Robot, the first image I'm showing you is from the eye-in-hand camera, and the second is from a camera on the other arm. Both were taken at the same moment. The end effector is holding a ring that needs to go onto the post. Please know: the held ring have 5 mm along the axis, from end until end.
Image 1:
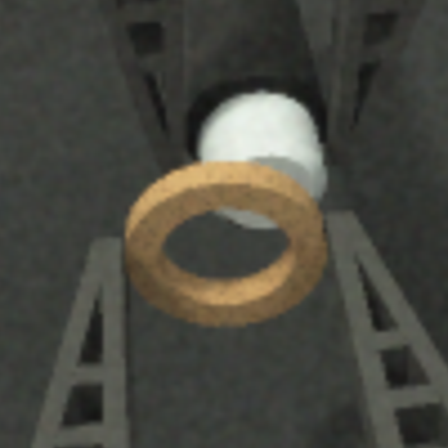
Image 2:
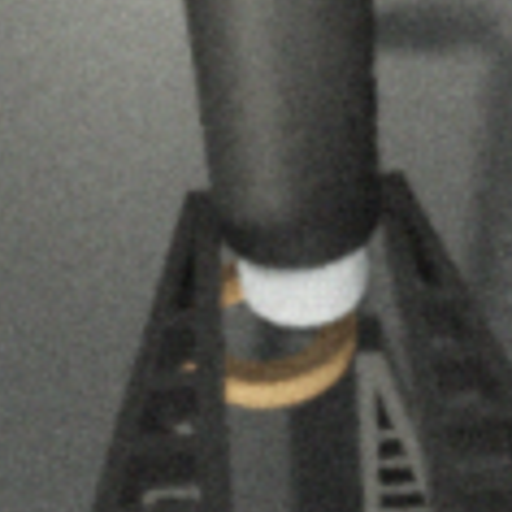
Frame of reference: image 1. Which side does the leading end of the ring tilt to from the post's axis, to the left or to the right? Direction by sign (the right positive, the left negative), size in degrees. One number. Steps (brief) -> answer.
Leading end at (225,234)
10 mm back along its center line: (228,283)
If it were straight, that would be at (231,283)
The difference has a component of 2.8 px to the left
At about 7.19 px/mm, that's 2.8 / 7.19 = 0.4 mm
Its tail end leans asin(0.4 / 10) = 2° that way, so its leading end points to the right
Answer: 2
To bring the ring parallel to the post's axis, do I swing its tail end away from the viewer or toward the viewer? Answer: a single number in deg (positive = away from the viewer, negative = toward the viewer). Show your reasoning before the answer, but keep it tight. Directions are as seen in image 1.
If it were straight, the ring would be seen about 44° from end-on
It's seen about 43° from end-on
Its tail end leans 44 - 43 = 1° toward the viewer, so its leading end points away from the viewer
Answer: 1
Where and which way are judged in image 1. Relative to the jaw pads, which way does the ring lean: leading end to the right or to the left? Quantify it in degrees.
Hard to tell from this view: somewhere between 2° left and 29° right. I'd look again from closer, or from another side.
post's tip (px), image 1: (266,193)
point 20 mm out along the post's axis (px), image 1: (283,288)
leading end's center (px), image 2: (263,316)
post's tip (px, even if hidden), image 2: (304,288)
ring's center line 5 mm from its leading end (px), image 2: (265,336)
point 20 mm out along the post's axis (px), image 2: (313,369)
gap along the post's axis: 7.1 mm
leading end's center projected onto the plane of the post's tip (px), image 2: (259,285)
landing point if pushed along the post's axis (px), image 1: (221,202)
